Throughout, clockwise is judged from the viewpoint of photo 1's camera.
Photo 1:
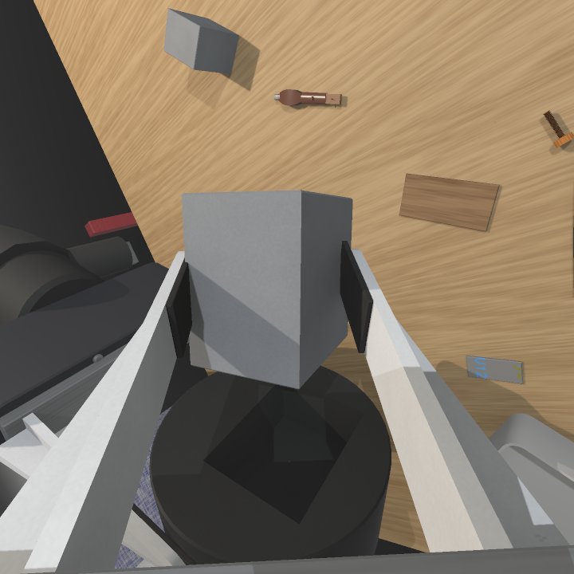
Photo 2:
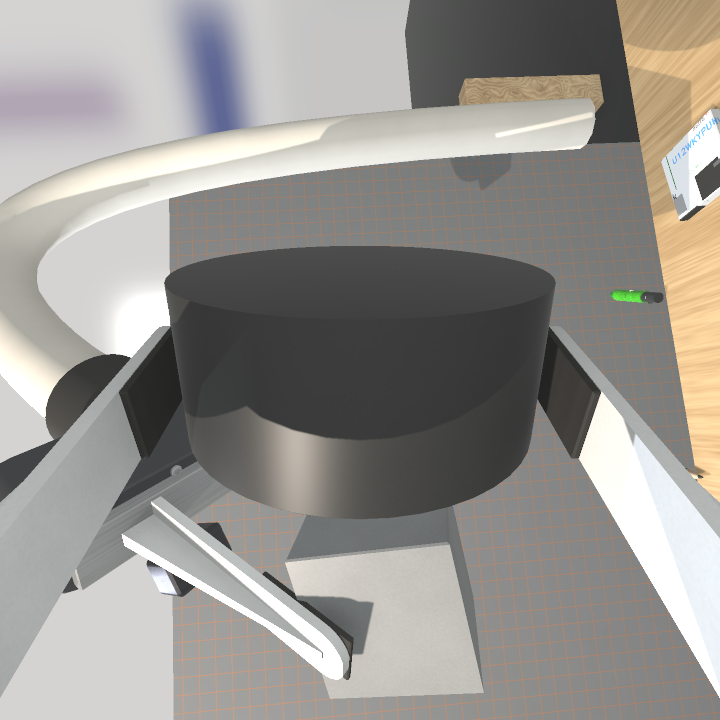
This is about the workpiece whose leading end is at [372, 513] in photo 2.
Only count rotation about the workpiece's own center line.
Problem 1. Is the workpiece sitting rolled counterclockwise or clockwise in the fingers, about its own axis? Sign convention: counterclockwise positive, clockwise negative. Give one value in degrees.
-27.7
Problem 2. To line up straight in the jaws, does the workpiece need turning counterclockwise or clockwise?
counterclockwise
